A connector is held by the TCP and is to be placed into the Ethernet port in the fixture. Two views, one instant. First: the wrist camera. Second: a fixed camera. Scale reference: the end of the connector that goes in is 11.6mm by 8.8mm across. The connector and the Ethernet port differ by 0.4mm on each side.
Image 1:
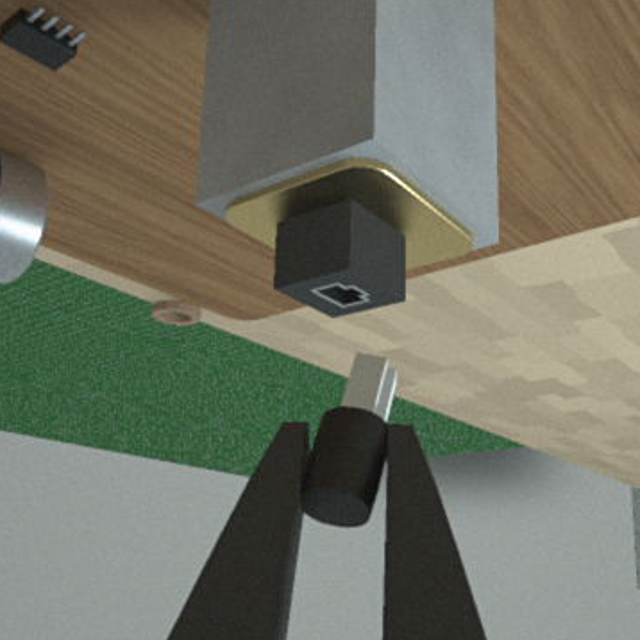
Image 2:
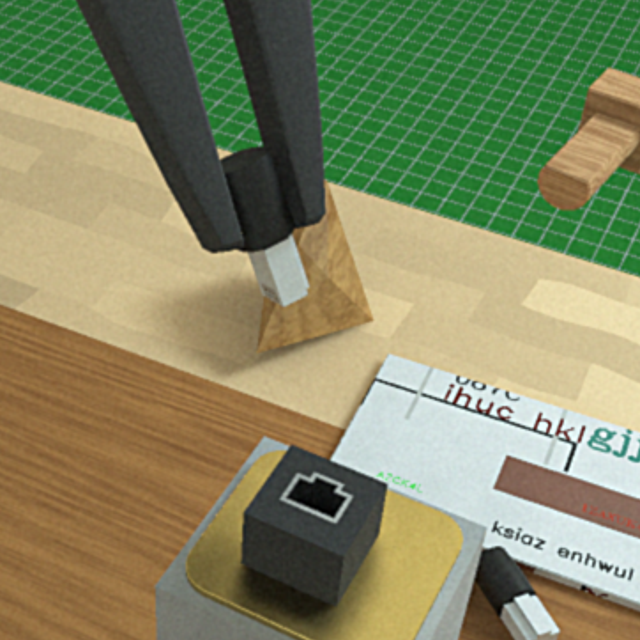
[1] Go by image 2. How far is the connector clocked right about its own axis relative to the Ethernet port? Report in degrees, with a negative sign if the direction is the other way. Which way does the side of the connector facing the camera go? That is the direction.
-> -34
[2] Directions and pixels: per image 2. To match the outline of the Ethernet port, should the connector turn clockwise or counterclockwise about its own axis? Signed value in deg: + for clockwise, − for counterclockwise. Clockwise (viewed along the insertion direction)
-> -34
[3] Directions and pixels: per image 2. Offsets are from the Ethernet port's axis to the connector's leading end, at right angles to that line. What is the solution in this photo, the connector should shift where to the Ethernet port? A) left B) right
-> B
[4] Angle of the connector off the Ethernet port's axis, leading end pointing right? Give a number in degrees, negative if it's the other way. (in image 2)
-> +22
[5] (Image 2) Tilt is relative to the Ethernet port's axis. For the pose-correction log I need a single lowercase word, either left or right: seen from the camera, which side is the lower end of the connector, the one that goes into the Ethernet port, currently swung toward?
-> right
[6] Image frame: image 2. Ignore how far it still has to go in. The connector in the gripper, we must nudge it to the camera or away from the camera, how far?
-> To the camera, 34.2 mm.
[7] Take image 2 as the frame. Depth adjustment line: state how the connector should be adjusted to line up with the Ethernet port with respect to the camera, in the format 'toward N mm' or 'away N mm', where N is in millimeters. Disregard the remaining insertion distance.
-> toward 34.2 mm
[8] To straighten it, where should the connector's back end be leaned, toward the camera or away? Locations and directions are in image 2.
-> It should be leaned toward the camera.
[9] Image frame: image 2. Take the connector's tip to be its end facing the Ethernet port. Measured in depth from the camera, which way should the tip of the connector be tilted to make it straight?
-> Away from the camera
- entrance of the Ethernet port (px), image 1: (340, 295)
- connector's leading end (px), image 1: (371, 371)
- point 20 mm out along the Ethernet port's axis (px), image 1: (338, 367)
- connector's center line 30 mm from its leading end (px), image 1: (339, 488)
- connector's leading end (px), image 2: (285, 295)
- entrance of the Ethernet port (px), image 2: (316, 497)
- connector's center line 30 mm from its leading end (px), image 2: (244, 178)
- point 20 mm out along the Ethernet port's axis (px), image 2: (323, 438)
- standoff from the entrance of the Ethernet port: 31.3 mm
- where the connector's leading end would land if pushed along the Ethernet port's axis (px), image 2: (278, 390)
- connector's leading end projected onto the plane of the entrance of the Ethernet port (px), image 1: (373, 237)
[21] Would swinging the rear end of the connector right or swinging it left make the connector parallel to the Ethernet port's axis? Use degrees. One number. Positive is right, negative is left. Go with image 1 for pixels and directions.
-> +11
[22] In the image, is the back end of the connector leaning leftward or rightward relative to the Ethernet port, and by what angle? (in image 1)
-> Leftward, 11°
